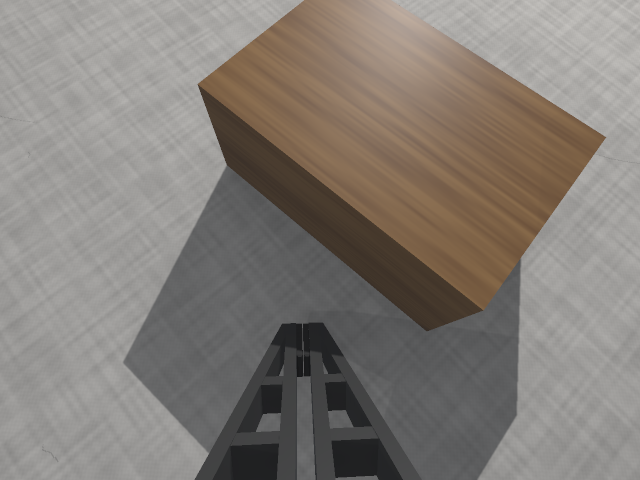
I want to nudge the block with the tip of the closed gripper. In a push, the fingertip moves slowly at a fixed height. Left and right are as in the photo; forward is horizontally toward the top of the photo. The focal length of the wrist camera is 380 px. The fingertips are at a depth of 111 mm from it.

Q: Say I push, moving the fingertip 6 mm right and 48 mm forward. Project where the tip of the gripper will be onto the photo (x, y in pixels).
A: [322, 187]

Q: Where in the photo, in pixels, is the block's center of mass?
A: [385, 153]

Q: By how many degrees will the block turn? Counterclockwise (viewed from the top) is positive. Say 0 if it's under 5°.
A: -17

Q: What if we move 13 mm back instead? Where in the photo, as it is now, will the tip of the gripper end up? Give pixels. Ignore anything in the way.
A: [302, 379]

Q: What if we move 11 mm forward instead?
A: [303, 294]

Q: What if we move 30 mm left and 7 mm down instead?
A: [204, 334]

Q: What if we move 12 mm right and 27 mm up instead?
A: [356, 320]
